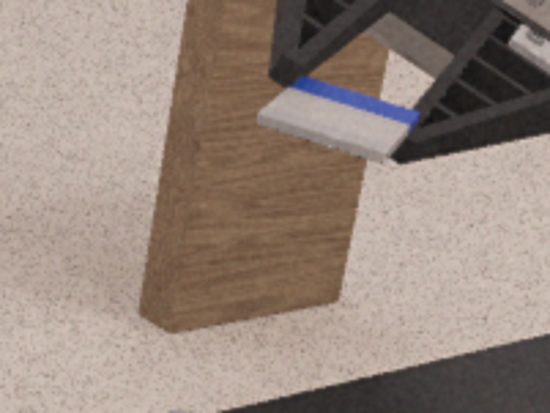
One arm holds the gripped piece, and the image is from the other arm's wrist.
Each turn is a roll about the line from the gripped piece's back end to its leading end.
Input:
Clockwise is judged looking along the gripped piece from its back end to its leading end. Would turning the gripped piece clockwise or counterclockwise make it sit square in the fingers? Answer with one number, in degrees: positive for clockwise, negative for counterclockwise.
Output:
-17

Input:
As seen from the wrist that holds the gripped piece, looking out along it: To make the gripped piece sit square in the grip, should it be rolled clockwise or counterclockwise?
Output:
counterclockwise

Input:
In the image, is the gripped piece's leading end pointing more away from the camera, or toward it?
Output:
toward
